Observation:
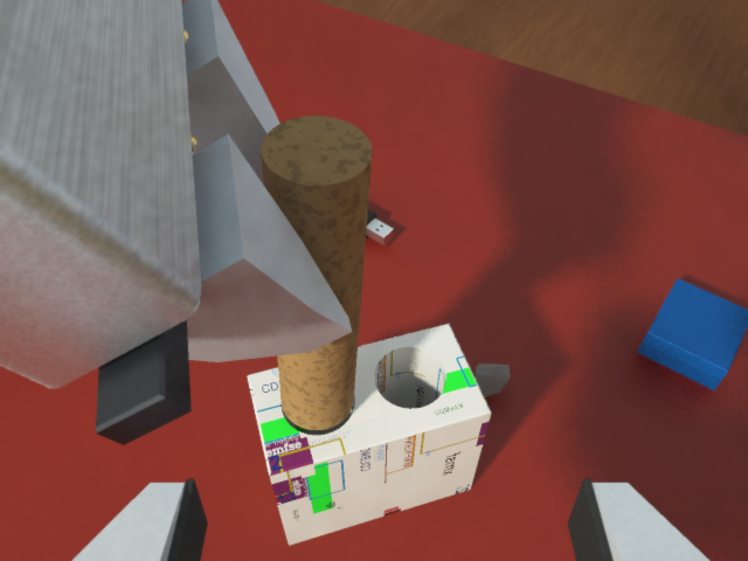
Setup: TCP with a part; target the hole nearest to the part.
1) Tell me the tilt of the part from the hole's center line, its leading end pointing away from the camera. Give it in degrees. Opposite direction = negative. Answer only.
-1
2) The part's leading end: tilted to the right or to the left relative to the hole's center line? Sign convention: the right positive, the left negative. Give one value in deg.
-4
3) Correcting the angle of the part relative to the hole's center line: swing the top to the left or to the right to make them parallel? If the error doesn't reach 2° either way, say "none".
left
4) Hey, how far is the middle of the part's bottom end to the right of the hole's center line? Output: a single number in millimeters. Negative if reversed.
0
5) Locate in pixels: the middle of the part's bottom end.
[317, 397]
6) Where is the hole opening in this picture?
[318, 401]
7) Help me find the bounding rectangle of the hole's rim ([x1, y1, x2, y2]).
[281, 370, 355, 435]
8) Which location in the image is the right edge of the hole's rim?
[354, 396]
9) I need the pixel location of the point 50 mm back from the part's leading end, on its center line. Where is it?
[317, 298]
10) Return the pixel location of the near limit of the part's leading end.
[321, 430]
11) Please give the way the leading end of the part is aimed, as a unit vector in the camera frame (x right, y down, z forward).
[-0.06, 0.66, 0.75]
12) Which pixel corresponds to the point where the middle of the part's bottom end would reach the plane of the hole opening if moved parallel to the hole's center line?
[317, 401]
